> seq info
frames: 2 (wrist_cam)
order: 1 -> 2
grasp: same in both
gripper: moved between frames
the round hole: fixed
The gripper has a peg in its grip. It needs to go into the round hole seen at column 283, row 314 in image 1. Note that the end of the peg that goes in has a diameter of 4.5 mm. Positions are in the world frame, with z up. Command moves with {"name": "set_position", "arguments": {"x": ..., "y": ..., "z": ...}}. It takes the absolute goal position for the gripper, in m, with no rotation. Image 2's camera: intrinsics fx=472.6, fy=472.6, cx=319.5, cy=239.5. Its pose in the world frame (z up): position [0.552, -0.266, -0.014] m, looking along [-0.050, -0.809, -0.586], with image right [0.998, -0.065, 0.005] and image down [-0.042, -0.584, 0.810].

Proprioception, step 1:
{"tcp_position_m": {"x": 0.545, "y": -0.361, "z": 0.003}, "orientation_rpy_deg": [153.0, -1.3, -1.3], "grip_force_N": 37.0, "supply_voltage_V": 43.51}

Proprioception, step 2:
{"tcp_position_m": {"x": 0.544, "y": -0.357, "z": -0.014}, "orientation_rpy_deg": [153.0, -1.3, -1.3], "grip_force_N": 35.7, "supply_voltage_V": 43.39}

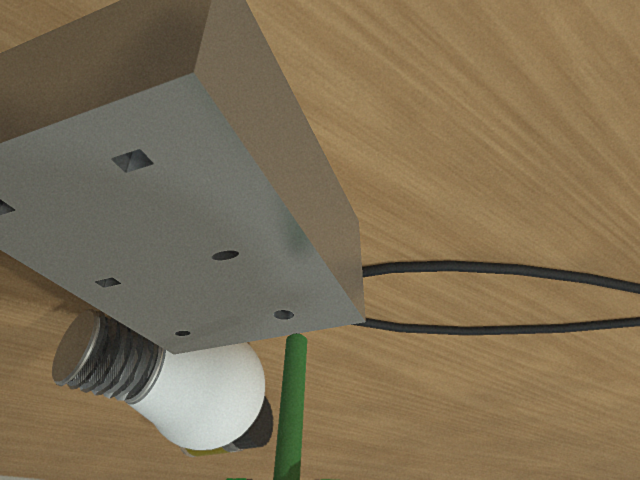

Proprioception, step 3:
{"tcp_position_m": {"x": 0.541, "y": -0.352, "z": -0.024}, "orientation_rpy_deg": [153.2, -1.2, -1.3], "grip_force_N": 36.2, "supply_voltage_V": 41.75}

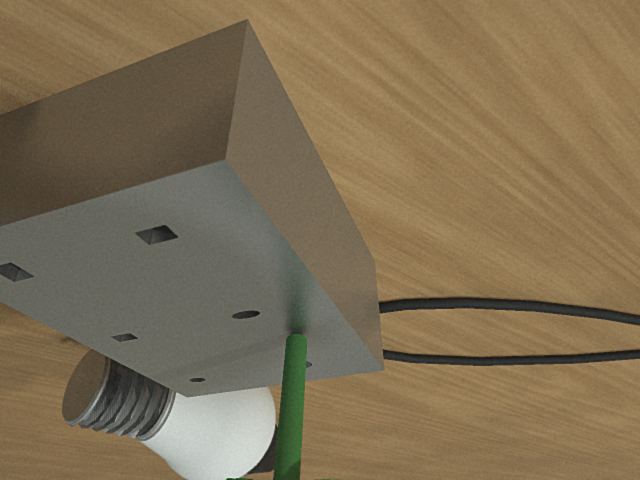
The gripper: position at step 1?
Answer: {"x": 0.545, "y": -0.361, "z": 0.003}

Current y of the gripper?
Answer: -0.352 m
